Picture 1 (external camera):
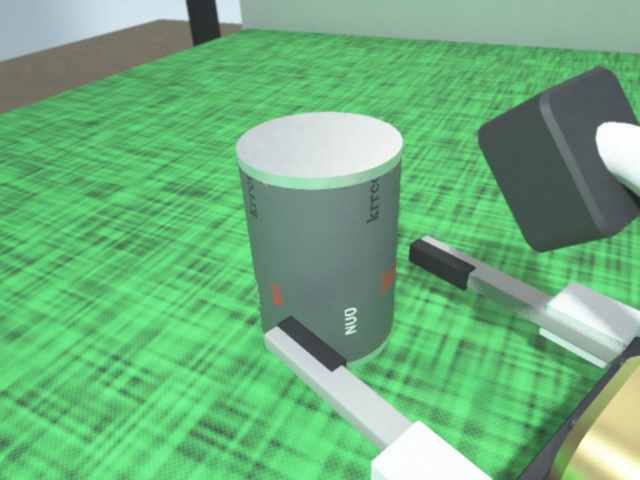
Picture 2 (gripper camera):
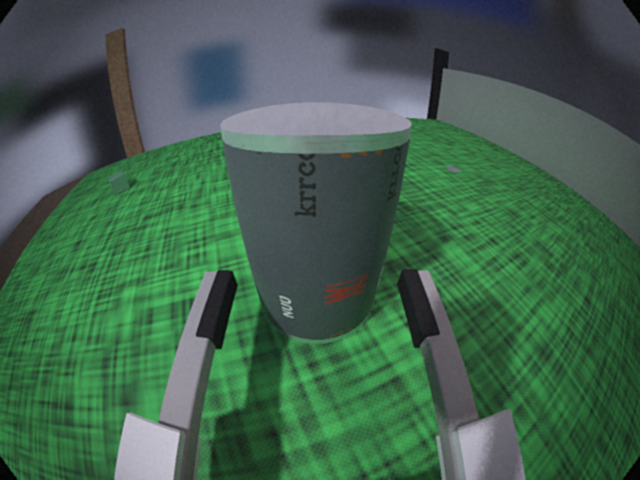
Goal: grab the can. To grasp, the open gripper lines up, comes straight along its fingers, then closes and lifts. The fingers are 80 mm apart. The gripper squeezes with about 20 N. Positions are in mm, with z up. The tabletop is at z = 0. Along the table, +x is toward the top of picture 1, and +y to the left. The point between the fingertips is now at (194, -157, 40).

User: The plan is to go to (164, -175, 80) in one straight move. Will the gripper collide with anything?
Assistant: No
